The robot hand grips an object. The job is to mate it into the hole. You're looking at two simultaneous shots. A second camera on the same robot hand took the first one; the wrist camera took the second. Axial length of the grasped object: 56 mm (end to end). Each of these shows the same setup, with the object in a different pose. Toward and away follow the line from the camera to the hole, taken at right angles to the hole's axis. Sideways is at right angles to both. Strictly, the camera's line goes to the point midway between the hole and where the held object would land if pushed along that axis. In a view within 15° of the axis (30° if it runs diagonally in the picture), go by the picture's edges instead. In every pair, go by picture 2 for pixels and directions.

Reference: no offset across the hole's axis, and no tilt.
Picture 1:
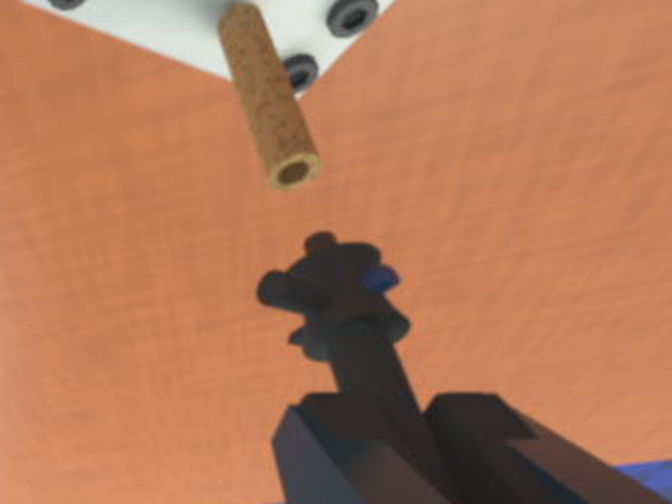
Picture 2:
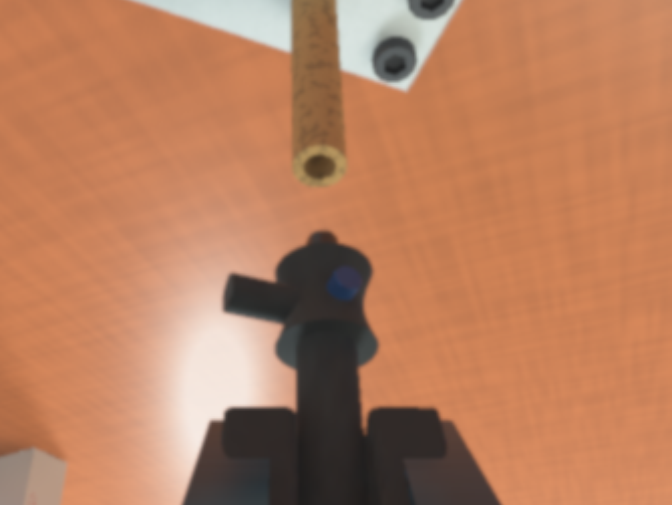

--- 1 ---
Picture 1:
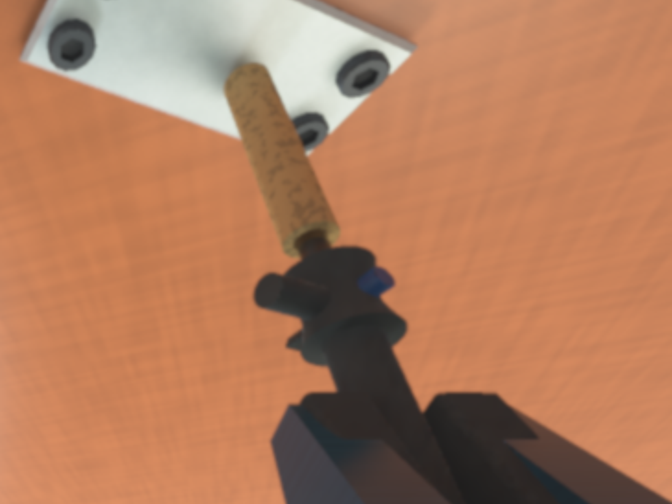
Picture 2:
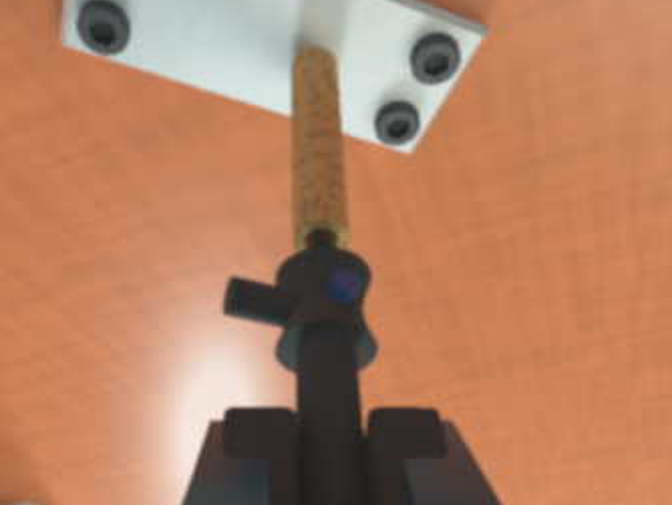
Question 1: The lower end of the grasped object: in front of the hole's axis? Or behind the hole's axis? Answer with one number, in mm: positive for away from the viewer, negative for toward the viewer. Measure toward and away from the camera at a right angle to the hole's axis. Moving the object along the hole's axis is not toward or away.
0.0
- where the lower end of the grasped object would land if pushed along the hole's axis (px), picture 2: [321, 240]

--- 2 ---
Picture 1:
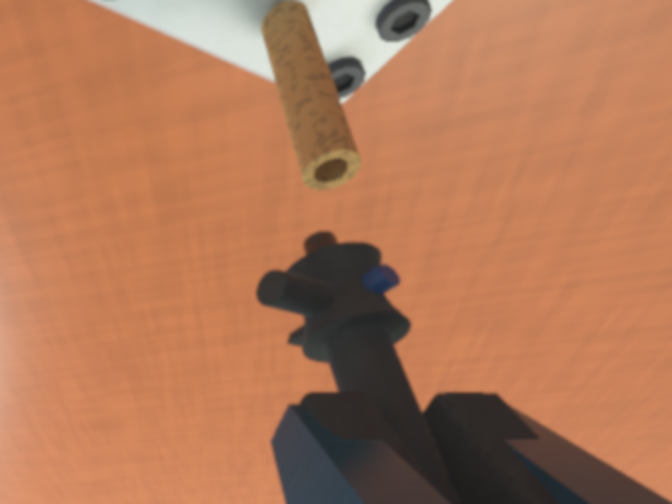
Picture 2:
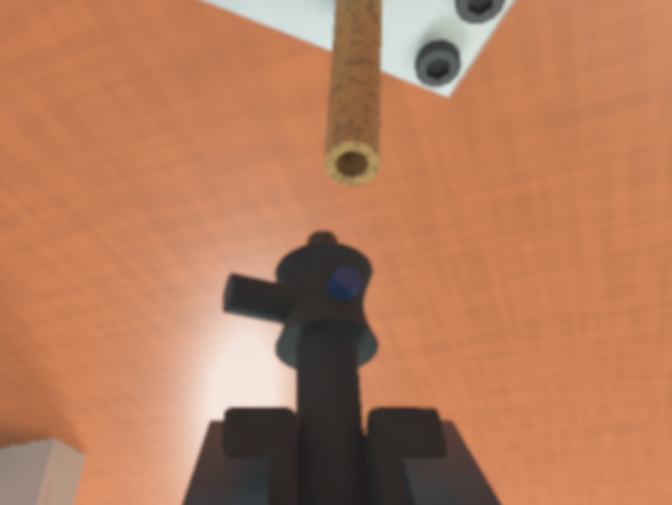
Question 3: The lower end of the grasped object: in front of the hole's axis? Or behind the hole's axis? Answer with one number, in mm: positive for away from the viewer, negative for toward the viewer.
1.8
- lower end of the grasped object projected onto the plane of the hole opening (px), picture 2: [326, 175]

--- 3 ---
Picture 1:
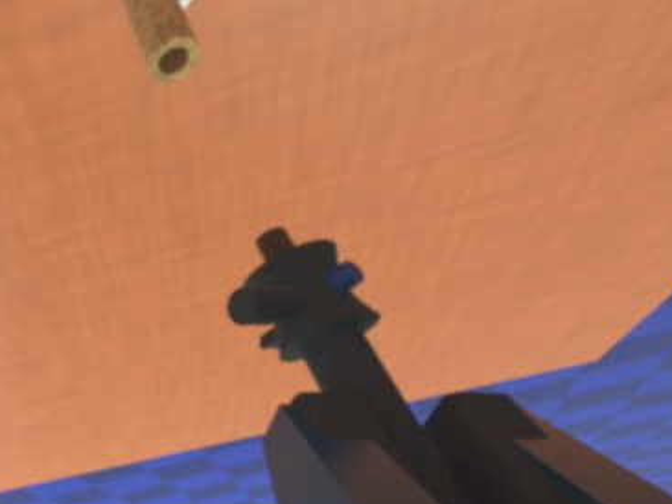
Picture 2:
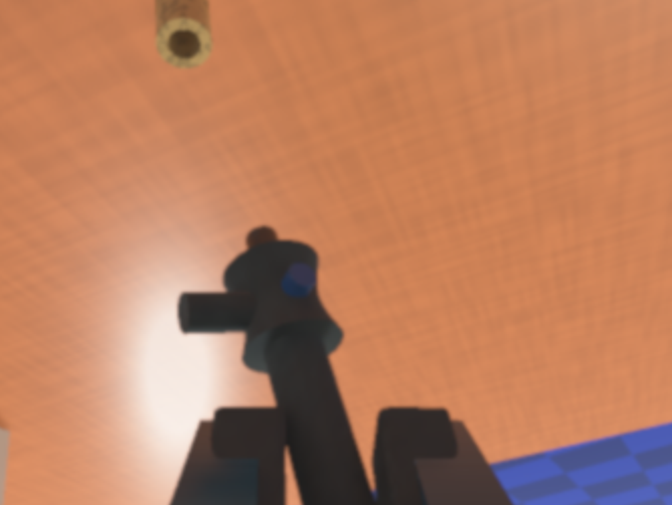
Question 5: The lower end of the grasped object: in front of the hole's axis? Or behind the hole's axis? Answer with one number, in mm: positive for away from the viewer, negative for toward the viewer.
5.4
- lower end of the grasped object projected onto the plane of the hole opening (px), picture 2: [243, 80]

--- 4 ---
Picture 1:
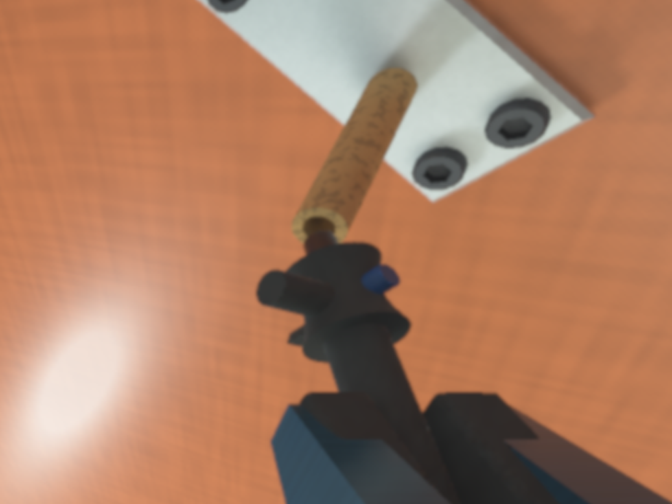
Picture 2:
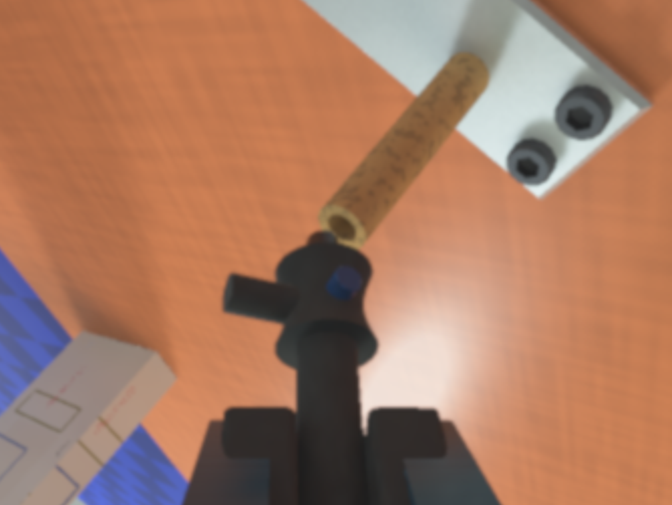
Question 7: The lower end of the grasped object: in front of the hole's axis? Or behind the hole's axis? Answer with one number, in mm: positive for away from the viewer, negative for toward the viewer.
-2.5
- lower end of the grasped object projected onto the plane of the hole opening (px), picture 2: [344, 213]

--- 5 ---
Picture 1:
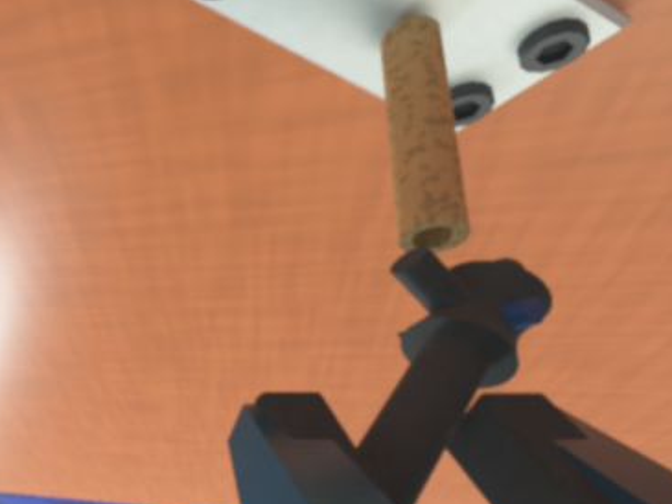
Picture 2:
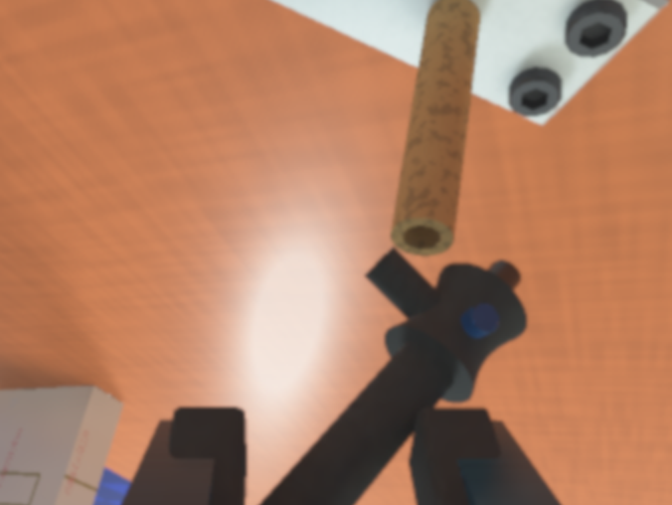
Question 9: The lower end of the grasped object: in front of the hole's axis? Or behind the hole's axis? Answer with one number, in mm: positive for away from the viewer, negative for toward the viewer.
3.8
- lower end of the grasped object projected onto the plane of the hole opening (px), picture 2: [507, 264]
